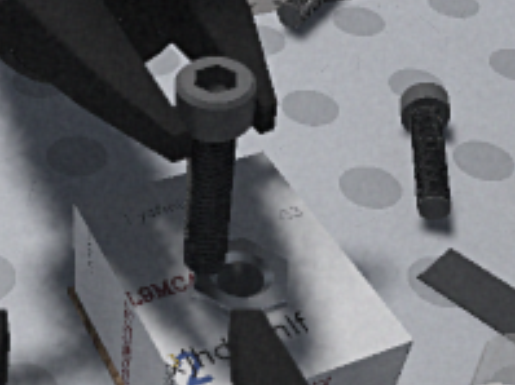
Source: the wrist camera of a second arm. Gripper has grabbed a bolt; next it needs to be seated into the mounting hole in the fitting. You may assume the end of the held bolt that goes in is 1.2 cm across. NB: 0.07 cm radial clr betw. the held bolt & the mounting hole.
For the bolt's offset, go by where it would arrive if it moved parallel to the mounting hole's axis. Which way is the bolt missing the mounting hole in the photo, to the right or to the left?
It's missing it to the left.
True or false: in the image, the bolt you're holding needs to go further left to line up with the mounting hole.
False
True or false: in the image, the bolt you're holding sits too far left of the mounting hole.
True
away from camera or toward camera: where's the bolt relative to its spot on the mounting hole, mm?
toward camera, 3 mm
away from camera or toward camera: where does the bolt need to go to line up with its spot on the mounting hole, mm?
away from camera, 3 mm
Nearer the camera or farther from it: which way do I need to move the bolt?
Farther from it.
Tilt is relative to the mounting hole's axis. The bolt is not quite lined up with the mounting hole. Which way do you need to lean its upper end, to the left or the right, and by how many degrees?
To the right, 3°
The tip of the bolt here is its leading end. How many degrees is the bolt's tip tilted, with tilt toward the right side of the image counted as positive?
3°
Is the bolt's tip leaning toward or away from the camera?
It's leaning away from the camera.
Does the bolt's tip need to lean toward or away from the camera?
It needs to lean toward the camera.
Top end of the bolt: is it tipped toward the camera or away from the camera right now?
toward
